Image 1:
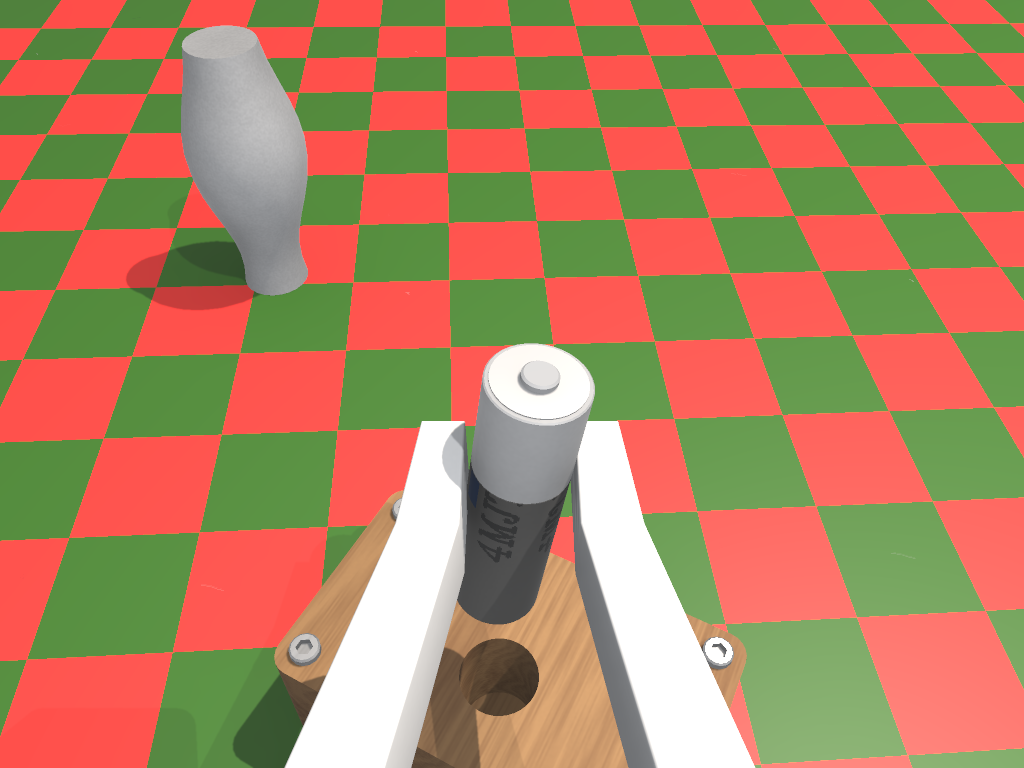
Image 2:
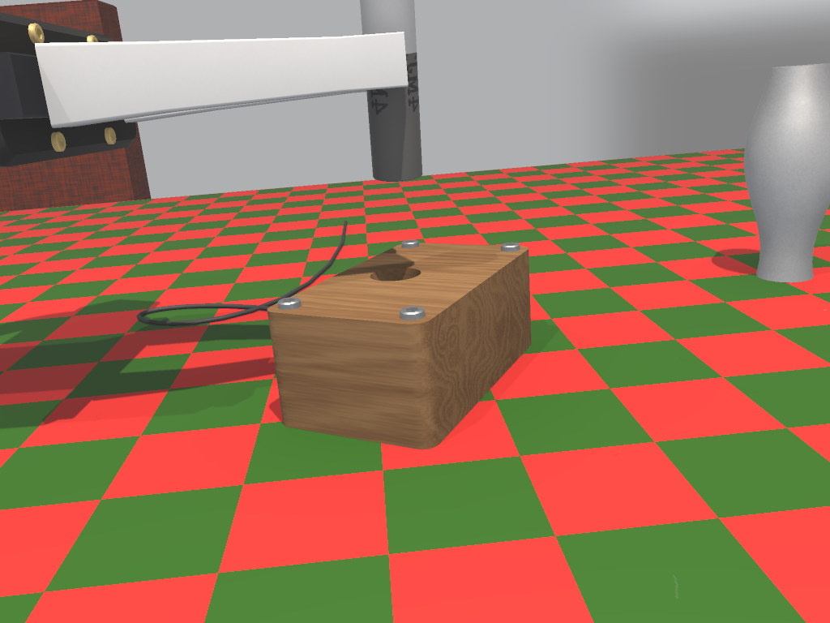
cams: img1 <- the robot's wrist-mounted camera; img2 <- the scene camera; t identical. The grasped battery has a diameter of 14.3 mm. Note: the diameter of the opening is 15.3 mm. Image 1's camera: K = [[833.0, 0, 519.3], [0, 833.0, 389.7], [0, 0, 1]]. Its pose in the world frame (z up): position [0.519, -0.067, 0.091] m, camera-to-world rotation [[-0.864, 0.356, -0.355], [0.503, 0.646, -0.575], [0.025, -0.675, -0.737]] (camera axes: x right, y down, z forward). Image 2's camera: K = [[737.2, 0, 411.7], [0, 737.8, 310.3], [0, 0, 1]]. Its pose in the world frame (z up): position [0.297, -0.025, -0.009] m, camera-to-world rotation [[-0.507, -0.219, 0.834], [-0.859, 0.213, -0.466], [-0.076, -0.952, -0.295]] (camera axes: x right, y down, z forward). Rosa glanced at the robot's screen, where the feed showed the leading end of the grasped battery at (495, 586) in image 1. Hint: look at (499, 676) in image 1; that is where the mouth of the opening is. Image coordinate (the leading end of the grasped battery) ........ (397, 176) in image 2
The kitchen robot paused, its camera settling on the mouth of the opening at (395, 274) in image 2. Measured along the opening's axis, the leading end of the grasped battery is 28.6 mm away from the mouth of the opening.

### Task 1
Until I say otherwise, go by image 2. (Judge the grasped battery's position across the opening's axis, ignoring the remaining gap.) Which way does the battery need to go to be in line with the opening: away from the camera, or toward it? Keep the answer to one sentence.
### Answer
It needs to go toward the camera.

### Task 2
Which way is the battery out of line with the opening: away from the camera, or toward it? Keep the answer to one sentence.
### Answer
It is out of line away from the camera.

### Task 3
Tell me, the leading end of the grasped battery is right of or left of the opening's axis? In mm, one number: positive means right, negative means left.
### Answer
3.0

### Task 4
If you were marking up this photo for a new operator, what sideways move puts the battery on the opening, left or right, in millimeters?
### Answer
Left, 3.0 mm

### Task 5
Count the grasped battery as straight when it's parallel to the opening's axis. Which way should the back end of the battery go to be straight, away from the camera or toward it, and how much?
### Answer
Away from the camera, 6 degrees.

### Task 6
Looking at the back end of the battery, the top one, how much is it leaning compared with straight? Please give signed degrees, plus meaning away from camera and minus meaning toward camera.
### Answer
-6°

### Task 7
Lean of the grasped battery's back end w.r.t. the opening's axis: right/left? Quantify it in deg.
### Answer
1° right
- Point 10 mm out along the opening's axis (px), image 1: (499, 652)
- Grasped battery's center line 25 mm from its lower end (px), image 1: (514, 498)
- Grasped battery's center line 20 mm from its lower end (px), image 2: (393, 105)
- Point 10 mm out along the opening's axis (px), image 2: (392, 241)
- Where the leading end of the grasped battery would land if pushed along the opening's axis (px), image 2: (405, 272)
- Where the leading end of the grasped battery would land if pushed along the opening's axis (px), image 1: (495, 660)

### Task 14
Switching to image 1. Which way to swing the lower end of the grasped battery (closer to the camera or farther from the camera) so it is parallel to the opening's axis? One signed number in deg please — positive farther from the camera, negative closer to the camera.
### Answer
1

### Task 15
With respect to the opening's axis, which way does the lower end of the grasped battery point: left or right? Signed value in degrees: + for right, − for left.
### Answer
-6

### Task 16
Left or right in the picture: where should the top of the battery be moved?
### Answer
Left
